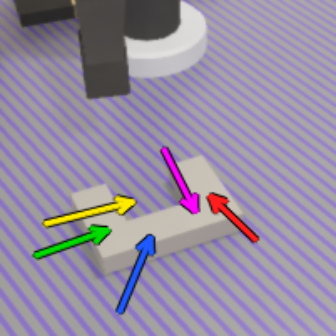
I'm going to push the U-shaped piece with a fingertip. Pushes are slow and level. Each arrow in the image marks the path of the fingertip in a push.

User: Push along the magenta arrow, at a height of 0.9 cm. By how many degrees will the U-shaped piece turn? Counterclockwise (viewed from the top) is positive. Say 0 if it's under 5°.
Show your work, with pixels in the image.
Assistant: The push goes from (164, 149) to (195, 210).
In the image, it goes mostly down.
The center of mass is at (158, 216).
The push's line passes right of the center of mass.
Pushing down, right of the center of mass, turns it clockwise.
Answer: -40
